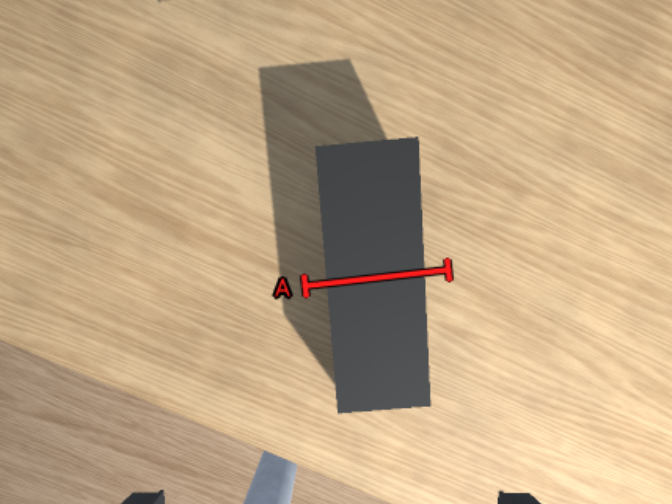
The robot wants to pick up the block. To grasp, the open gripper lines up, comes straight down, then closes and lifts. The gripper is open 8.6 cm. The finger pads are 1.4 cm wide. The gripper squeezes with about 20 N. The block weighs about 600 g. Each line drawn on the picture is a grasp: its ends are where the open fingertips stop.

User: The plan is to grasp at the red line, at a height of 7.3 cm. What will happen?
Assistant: The fingers miss it, and close on air.
